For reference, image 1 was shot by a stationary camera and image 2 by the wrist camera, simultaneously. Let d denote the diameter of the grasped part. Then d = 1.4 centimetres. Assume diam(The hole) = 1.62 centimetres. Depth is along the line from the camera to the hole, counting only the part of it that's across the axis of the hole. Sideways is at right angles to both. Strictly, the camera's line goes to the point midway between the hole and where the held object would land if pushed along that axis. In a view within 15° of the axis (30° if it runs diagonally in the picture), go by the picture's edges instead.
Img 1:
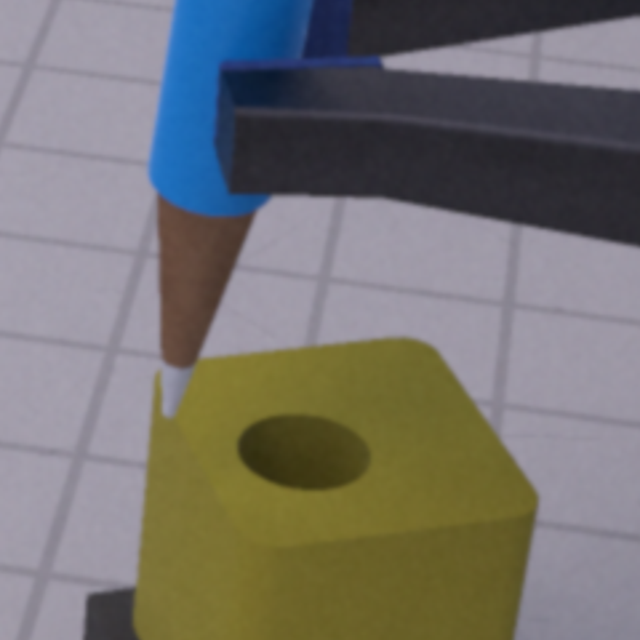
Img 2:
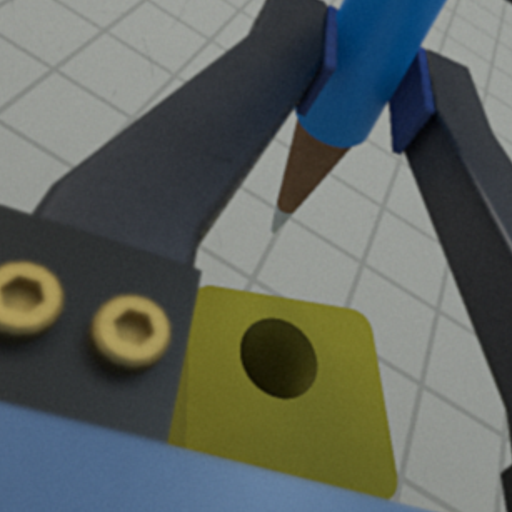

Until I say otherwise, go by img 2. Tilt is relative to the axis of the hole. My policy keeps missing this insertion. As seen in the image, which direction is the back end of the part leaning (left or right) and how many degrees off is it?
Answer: Left, 4.8 degrees
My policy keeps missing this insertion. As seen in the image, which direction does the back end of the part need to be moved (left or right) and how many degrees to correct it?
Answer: Right, 4.8 degrees
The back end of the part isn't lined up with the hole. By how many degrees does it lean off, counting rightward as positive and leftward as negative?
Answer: -4.8°
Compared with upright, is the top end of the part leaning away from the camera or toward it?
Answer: toward
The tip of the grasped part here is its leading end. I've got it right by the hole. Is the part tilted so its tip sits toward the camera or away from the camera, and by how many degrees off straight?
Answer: Tip away from the camera, 5.3°
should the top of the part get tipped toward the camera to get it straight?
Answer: no
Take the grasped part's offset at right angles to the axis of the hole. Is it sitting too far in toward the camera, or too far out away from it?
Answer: Too far out away from it
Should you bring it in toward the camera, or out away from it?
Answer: In toward the camera
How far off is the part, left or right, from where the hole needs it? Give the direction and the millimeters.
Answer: 15.8 mm left
